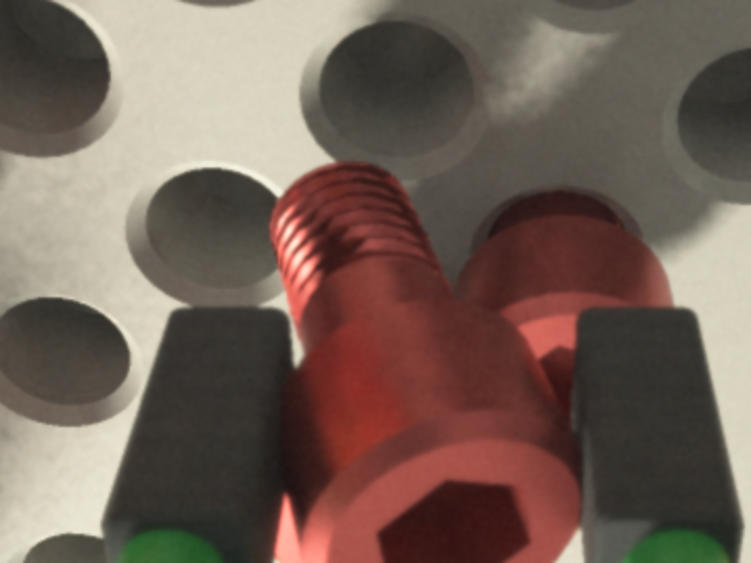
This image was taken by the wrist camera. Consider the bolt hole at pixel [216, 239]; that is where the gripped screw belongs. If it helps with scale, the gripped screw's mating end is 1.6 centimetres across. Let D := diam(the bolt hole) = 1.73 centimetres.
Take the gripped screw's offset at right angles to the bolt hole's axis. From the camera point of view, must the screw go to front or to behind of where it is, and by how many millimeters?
To behind, 12.4 mm
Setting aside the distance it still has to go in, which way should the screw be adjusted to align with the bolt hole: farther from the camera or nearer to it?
Farther
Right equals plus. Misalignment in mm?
12.9 mm
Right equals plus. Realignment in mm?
-12.9 mm
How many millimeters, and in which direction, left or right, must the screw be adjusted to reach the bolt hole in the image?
12.9 mm, left
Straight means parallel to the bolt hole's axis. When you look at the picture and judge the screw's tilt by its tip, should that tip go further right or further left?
The tip should go further right.
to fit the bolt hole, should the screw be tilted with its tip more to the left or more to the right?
right
